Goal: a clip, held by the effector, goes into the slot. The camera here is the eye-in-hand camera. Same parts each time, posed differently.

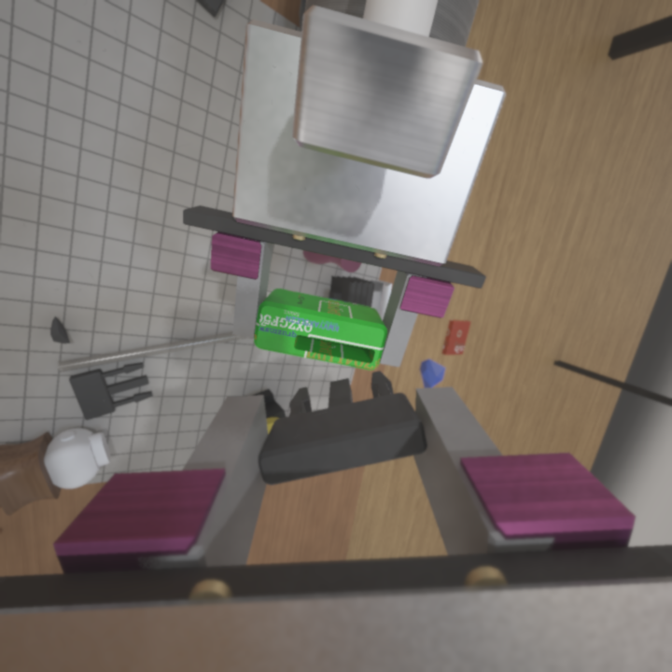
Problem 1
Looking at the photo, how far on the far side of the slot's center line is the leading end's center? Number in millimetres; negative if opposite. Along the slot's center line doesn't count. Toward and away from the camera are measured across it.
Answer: 4.0

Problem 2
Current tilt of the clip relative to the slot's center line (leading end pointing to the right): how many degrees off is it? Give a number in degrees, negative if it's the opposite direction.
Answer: 0.8

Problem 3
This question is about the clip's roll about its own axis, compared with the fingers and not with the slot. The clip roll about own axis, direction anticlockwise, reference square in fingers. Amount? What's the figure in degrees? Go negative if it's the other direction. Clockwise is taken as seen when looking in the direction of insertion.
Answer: 10.4

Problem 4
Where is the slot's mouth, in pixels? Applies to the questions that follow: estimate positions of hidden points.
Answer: (334, 349)

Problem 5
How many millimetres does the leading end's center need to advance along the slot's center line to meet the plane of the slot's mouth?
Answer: 29.7 mm

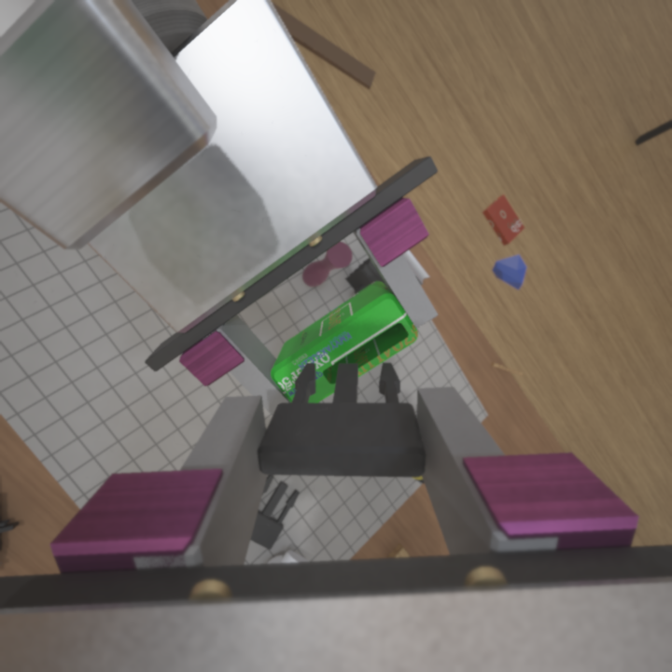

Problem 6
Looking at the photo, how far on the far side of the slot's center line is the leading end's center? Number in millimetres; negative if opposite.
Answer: 2.4

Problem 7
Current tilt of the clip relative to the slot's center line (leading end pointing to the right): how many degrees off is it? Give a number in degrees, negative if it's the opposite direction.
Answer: 4.6

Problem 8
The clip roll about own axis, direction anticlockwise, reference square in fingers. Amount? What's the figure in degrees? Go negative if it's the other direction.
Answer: 0.1

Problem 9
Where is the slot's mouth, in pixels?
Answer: (364, 354)

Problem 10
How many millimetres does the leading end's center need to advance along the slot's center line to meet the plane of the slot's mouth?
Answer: 7.4 mm
